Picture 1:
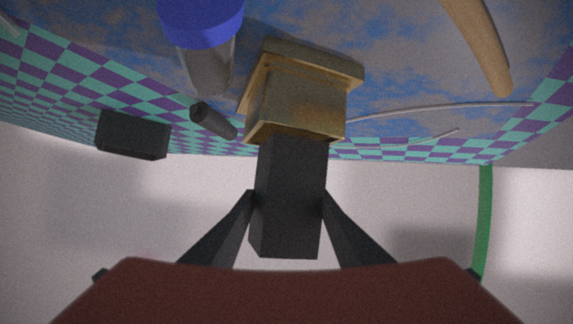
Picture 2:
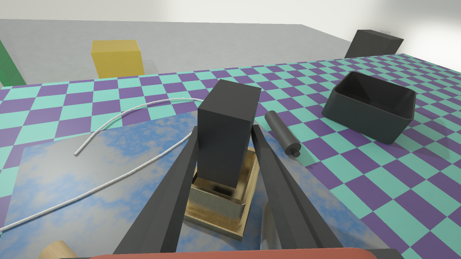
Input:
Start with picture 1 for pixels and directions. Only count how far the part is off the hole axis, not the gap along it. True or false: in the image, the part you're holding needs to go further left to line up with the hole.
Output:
True
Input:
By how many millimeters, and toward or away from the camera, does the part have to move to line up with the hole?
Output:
3 mm toward the camera.
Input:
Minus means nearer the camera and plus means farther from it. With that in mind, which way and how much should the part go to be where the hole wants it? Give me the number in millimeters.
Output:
-3 mm
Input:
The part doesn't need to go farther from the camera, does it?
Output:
No, it doesn't.
